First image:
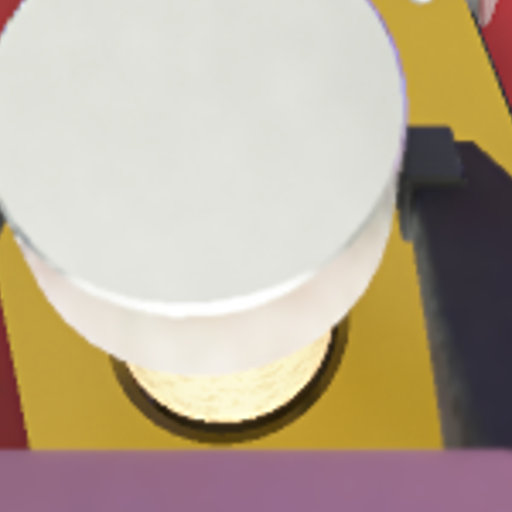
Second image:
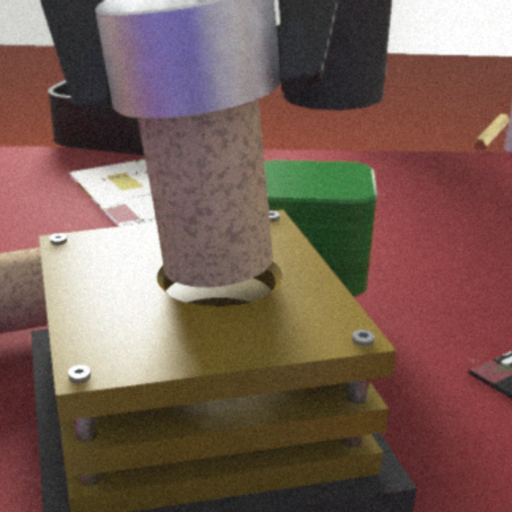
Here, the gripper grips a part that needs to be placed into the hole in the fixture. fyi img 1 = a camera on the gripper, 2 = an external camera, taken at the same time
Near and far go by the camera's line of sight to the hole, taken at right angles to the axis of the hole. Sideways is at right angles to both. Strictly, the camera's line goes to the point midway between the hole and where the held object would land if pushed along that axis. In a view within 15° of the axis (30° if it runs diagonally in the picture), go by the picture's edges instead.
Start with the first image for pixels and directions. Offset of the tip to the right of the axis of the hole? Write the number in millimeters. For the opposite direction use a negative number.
0.2

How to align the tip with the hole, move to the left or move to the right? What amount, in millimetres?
0.2 mm left

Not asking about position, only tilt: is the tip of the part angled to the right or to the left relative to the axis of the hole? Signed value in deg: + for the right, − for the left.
-6

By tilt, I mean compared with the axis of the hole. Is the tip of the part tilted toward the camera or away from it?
away

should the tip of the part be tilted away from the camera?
no
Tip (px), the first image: [224, 311]
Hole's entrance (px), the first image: [227, 319]
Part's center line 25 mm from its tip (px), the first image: [215, 249]
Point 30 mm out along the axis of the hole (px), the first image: [187, 245]
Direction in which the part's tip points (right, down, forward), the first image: [0.00, 0.44, 0.90]
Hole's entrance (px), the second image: [218, 275]
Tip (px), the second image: [217, 261]
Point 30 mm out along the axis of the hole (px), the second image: [218, 166]
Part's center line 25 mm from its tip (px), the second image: [206, 170]
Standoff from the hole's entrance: 4.0 mm
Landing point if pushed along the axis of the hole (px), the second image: [217, 274]
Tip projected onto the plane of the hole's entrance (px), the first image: [229, 320]

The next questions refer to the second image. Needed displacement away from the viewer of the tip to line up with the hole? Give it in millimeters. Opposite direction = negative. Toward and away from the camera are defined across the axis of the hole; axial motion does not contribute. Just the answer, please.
-0.2
